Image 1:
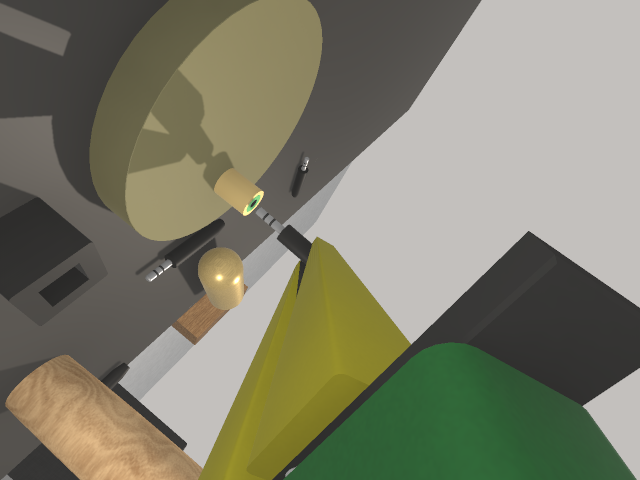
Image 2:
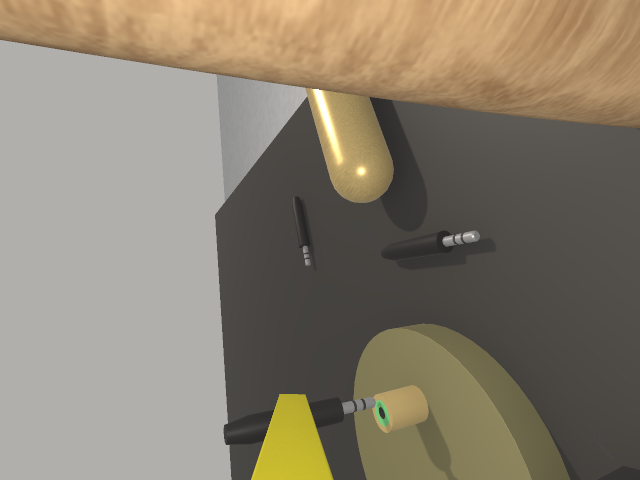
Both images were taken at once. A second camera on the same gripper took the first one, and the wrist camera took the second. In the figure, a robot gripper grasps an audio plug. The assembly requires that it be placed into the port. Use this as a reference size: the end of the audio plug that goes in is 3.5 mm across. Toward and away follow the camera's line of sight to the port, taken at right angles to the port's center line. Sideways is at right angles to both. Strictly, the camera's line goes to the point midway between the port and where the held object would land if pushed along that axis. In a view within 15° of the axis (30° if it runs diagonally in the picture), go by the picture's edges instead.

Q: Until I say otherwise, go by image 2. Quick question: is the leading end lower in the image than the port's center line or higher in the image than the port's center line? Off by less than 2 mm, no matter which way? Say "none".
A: higher
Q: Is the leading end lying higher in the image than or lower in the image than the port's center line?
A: higher
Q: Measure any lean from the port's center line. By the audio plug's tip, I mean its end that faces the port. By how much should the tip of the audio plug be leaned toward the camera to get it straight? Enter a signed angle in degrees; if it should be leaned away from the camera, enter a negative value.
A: 2°
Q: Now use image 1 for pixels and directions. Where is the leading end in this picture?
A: (257, 209)
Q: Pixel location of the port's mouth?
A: (253, 203)
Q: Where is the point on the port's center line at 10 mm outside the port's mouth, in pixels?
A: (273, 218)
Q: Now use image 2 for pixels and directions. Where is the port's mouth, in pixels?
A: (381, 413)
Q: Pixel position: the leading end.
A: (373, 401)
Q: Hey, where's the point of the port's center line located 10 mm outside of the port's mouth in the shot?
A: (356, 420)
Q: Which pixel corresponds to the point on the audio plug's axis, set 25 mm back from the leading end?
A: (307, 416)
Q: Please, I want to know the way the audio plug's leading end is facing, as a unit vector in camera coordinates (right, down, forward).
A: [0.91, 0.00, 0.42]
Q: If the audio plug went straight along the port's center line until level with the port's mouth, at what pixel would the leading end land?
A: (377, 400)
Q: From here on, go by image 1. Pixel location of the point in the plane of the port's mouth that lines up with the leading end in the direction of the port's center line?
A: (254, 207)
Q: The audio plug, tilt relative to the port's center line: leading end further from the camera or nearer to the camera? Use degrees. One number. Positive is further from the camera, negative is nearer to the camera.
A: -1
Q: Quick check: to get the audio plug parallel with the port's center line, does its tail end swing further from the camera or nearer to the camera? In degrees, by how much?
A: 1° nearer
